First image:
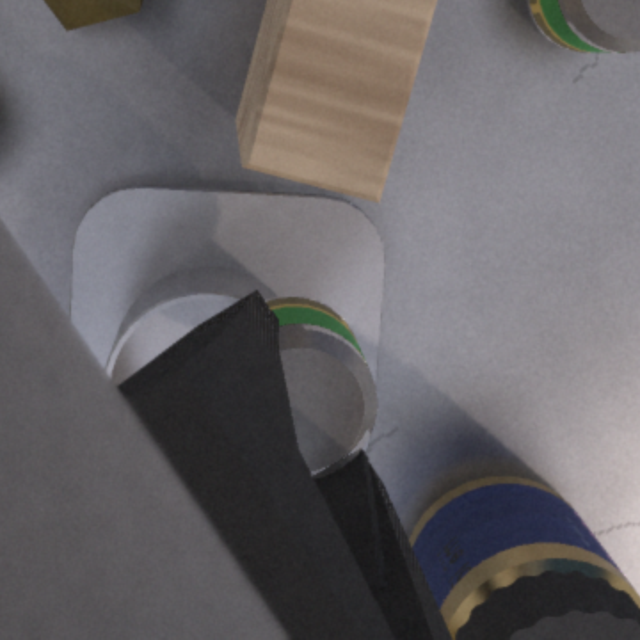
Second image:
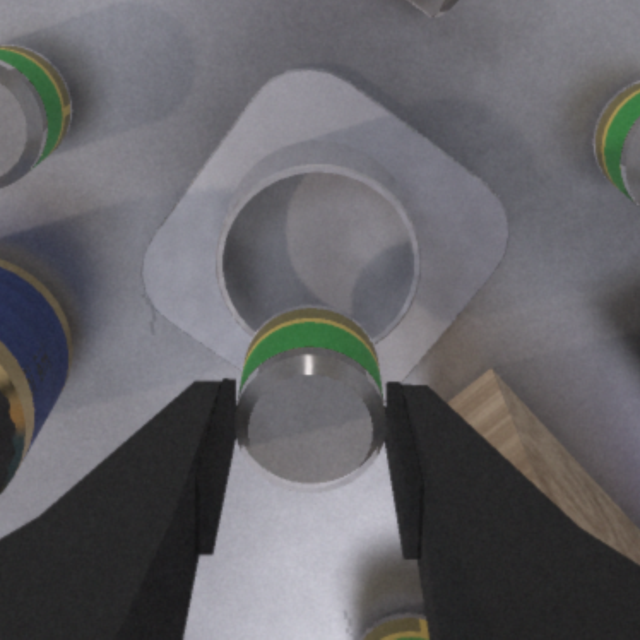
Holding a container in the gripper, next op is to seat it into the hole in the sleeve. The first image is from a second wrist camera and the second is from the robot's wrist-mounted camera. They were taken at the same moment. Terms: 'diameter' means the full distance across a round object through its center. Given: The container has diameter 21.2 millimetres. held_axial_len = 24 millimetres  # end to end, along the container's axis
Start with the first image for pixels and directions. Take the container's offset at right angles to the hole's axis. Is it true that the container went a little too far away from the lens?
No
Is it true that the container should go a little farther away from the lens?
Yes
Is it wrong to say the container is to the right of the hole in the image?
No
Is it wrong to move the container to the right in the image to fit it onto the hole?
Yes
